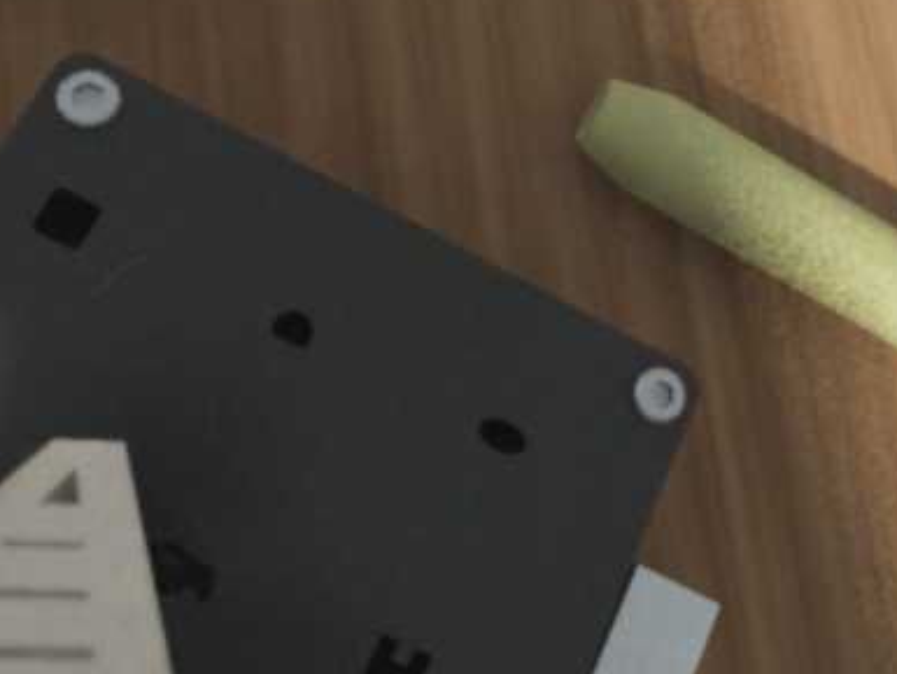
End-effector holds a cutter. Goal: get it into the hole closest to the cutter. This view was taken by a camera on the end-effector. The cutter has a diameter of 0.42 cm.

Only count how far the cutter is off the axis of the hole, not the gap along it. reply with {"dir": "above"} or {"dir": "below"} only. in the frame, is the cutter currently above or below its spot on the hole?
{"dir": "below"}

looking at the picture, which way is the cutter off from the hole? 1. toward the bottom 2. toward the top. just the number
1

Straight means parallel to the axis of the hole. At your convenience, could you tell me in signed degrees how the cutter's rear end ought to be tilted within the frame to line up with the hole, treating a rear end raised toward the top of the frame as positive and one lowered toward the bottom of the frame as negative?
-10°

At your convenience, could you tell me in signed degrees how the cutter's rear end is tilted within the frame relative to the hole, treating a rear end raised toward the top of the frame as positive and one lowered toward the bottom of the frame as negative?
+10°

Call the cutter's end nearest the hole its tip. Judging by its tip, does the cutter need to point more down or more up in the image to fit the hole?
up

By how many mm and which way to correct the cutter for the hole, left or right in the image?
4.4 mm left

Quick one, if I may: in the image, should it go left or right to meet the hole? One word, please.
left

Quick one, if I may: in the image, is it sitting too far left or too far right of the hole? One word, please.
right

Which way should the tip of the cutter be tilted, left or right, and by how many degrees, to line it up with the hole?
Left, 17 degrees
